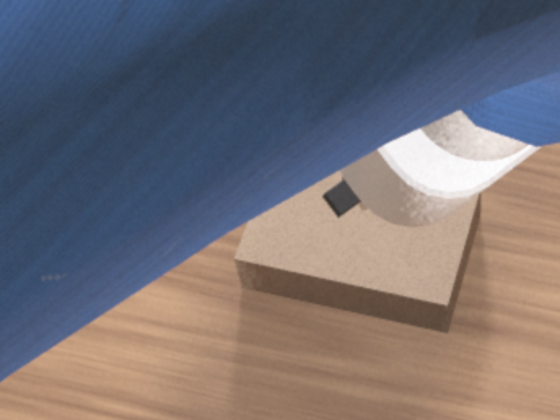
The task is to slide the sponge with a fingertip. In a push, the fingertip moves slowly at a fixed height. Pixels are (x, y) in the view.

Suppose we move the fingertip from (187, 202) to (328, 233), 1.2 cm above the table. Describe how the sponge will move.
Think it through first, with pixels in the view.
In the view, it goes mostly right.
The center of mass is at (361, 236).
The push's line passes through the center of mass.
Pushing right, through the center of mass, slides it with almost no turn.
Answer: It slides along with almost no turn.
